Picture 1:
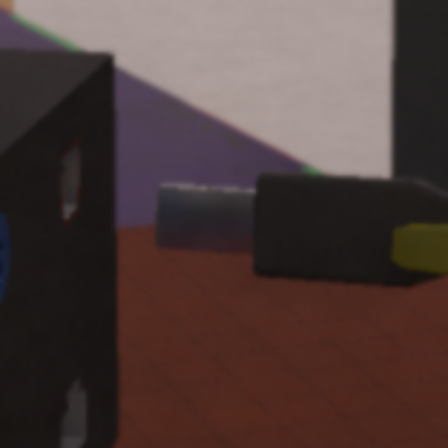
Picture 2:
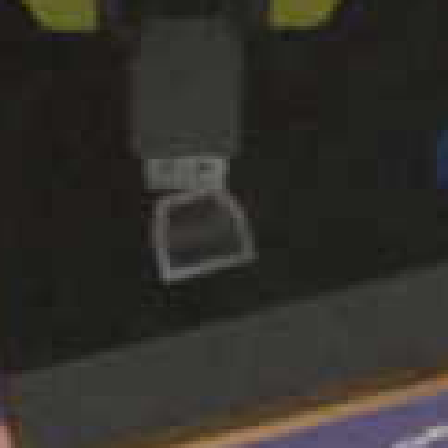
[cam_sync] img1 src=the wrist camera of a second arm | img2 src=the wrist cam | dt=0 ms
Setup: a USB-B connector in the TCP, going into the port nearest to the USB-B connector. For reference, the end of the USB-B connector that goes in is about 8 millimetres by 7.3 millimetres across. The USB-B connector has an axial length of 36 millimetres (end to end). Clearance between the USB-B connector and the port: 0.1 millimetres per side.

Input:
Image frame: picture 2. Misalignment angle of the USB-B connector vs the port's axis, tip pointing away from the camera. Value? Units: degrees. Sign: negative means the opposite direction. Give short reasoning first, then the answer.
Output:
If it were straight, the USB-B connector would be seen about 25° from end-on
It's seen about 26° from end-on
Its tail end leans 26 - 25 = 1° further from the camera, so its tip points nearer to the camera
Answer: -1
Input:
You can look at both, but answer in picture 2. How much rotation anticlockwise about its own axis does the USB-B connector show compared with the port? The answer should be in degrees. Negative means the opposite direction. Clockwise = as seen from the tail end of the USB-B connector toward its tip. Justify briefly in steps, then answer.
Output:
Across its tip, its midline runs from (147, 158) to (223, 157)
Matched to the port, that would run from (148, 166) to (222, 149)
So it's rolled about 14° clockwise
Answer: -14
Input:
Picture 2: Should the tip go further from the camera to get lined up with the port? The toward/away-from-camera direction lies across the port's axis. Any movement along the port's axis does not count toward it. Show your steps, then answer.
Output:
Picture 2: tip at (185, 158), port at (199, 230)
Picture 1: tip at (162, 216), port at (70, 182)
Let g be the gap along the axis, d the offset away from picture 2's camera, and s the offset to the right in picture 2
s ≈ -0.7 mm
In picture 2 it looks 7.7 mm out along the axis: 0.39 g + 0.92 d = 7.7
In picture 1 it looks 11.2 mm out along the axis: 0.97 g + 0.03 d - 0.24 s = 11.2
Solving: g = 11.3 mm, d = 3.6 mm
Answer: no
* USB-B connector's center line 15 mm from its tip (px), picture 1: (287, 224)
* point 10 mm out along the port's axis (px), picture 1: (151, 186)
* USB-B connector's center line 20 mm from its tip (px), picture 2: (184, 67)
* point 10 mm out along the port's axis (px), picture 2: (195, 193)
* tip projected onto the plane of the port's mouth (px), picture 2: (190, 201)
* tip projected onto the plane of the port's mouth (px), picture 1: (70, 211)
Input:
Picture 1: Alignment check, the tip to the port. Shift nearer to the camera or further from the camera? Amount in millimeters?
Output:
1.1 mm nearer
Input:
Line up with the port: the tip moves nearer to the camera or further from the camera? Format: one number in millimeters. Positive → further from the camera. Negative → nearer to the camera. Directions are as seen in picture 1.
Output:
-1.1
